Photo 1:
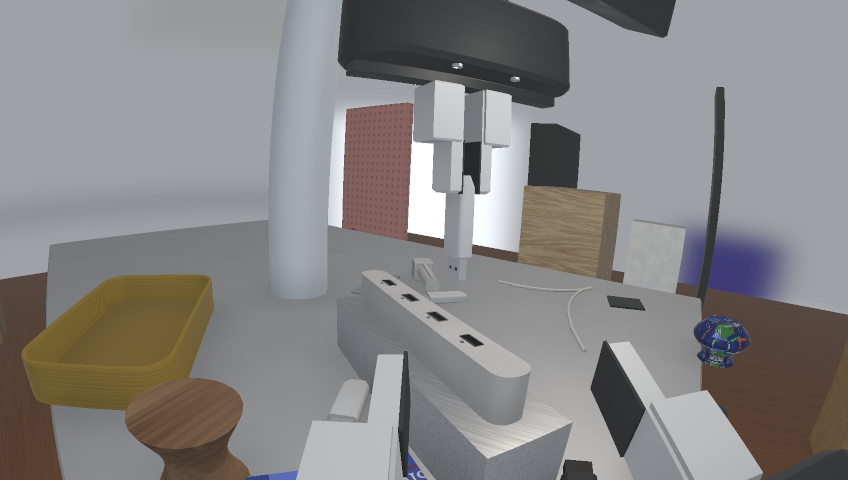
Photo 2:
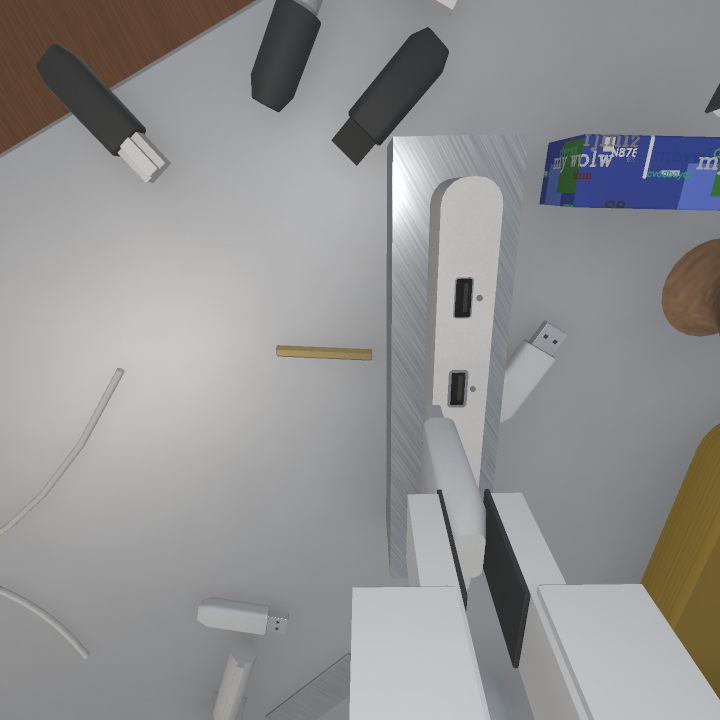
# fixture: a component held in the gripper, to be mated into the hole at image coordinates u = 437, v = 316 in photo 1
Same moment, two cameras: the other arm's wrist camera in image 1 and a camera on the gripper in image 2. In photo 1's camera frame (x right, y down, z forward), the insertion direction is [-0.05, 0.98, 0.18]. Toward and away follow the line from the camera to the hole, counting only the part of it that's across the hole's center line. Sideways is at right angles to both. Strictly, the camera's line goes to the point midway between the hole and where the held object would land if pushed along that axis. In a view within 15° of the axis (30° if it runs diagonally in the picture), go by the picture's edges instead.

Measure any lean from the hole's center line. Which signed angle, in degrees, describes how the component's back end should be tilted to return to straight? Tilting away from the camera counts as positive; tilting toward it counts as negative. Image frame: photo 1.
-1.8°
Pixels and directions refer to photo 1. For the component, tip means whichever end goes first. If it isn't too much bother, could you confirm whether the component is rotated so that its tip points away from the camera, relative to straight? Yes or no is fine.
No
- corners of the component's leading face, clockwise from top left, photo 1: (446, 275), (453, 275), (466, 280), (458, 281)
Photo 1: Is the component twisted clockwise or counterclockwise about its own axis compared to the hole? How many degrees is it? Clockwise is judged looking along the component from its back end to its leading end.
counterclockwise, 0.2°
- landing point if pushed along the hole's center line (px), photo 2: (424, 395)
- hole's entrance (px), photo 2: (457, 389)
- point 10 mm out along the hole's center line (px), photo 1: (438, 298)
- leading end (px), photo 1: (456, 278)
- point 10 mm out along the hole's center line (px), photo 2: (463, 401)
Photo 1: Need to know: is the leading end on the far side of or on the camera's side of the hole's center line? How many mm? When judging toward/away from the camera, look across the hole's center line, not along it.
far side, 8.0 mm
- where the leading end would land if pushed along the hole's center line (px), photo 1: (453, 312)
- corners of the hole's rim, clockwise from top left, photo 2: (451, 372), (465, 372), (463, 404), (450, 405)
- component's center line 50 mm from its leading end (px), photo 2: (465, 543)
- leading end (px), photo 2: (431, 421)
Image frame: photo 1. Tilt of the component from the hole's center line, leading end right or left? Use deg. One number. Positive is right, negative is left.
1.1
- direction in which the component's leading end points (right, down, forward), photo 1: [-0.03, 0.99, 0.15]
